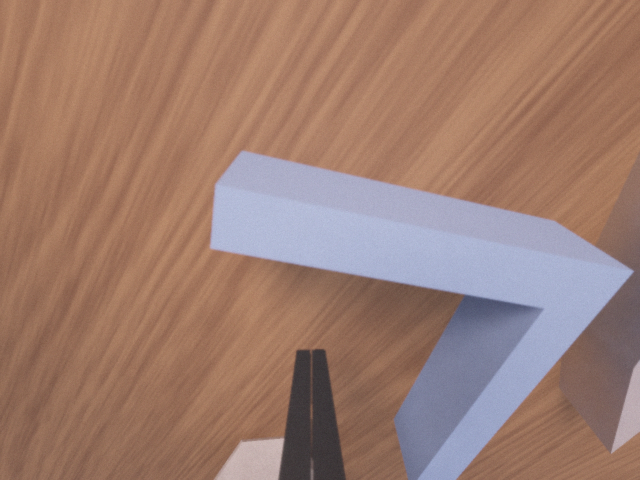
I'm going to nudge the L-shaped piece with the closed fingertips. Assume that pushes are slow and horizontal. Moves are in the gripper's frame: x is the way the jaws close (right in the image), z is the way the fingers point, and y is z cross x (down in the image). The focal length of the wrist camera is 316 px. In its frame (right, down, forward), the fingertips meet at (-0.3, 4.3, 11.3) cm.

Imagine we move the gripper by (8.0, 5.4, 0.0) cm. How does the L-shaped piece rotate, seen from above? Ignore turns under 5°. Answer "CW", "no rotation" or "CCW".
CCW
